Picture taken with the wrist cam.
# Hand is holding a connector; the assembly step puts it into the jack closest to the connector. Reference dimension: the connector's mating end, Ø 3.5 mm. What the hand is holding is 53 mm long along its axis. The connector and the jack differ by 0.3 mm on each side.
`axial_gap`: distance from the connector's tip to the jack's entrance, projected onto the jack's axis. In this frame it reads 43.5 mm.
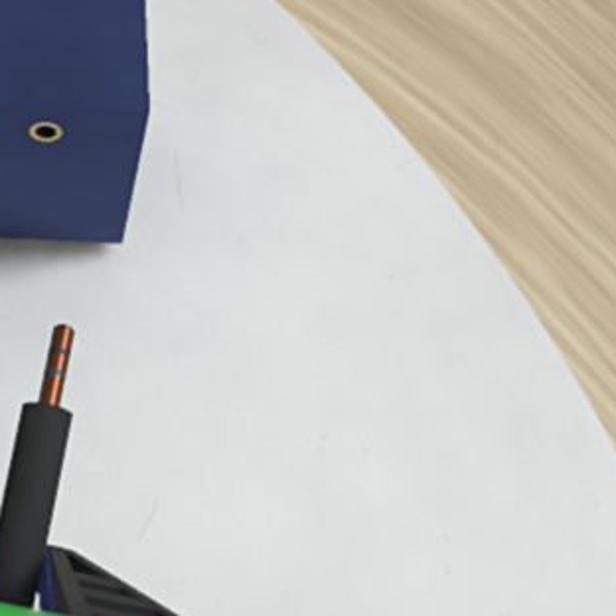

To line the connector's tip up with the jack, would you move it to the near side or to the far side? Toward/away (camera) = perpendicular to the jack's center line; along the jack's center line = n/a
far side
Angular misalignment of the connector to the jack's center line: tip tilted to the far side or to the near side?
near side
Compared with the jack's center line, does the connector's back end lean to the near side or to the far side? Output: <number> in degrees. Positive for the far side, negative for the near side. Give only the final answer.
2
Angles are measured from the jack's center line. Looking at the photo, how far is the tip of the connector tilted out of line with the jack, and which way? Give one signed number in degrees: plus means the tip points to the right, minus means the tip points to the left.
9°
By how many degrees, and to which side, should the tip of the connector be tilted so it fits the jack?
9° to the left
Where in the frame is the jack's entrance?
[45, 131]
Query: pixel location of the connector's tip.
[64, 327]
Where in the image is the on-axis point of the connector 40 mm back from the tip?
[13, 576]
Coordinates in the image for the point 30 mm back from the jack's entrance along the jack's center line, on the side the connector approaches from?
[38, 269]
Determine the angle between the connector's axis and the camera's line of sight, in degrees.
69°
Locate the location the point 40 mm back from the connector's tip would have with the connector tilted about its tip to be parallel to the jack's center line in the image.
[53, 581]
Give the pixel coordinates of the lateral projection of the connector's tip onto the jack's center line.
[35, 341]
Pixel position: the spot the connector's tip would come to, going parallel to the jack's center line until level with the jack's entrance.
[72, 111]
